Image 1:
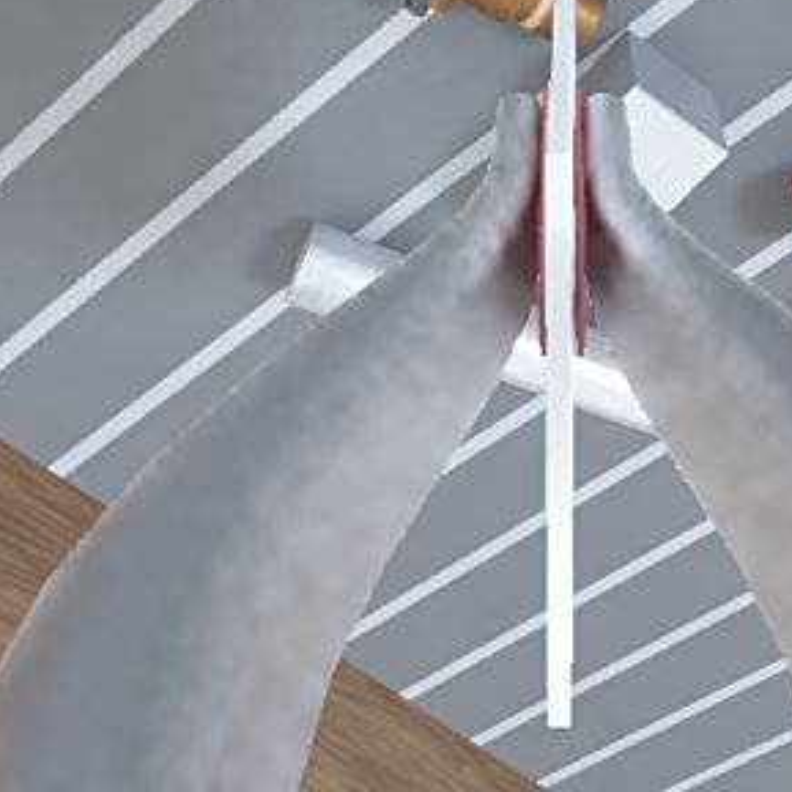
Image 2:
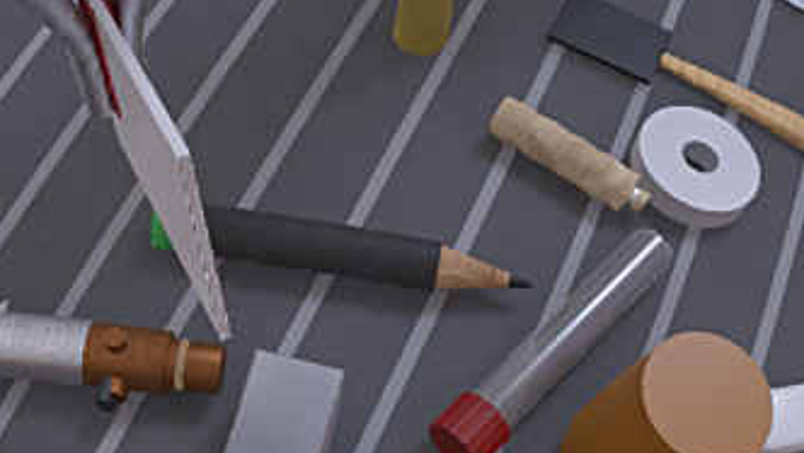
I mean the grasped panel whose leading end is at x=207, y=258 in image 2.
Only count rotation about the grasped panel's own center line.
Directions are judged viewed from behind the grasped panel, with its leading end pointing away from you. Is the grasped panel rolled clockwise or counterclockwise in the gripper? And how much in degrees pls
Clockwise, 1°
